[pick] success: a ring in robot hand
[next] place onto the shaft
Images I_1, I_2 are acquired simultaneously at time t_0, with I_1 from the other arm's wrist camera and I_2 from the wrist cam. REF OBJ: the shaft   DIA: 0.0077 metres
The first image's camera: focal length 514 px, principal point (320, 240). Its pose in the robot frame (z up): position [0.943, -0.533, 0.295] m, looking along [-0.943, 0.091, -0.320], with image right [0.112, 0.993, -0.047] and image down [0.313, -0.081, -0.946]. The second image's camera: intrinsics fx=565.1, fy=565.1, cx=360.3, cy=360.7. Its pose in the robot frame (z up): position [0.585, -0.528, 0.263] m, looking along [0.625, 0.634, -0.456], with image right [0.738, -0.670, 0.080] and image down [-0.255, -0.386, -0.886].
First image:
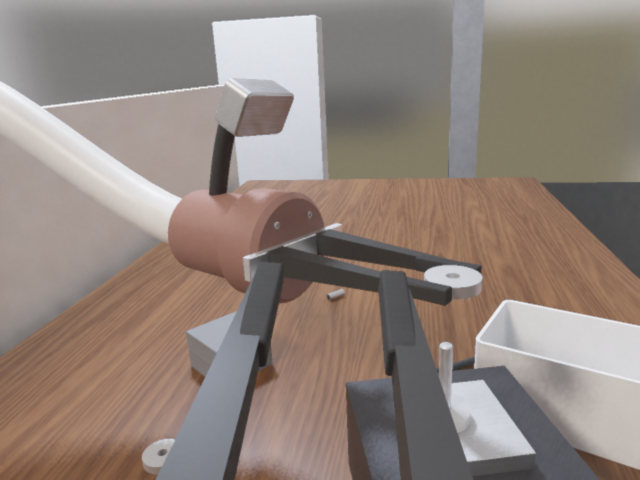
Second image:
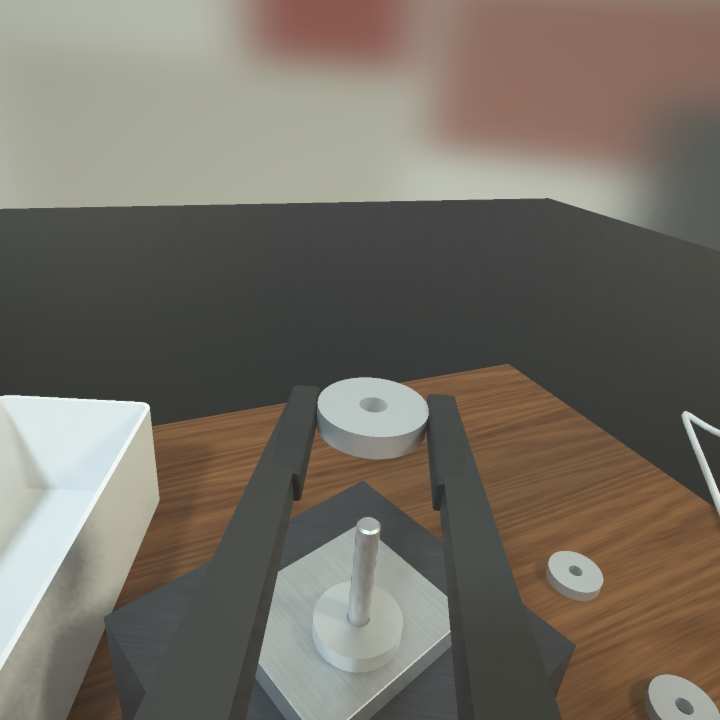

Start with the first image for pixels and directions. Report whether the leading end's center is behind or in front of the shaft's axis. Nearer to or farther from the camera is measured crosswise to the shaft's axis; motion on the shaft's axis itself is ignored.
behind
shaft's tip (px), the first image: (446, 344)
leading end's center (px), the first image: (452, 287)
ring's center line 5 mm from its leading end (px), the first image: (452, 279)
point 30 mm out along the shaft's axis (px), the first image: (448, 298)
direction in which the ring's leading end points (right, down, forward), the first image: [0.05, 0.95, 0.32]
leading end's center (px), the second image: (371, 426)
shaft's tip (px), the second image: (368, 523)
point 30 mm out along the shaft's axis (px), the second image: (377, 446)
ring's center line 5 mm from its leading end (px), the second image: (372, 411)
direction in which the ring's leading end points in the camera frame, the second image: [-0.08, 0.89, 0.46]
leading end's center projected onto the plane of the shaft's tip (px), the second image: (361, 520)
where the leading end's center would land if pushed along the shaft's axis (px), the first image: (450, 343)
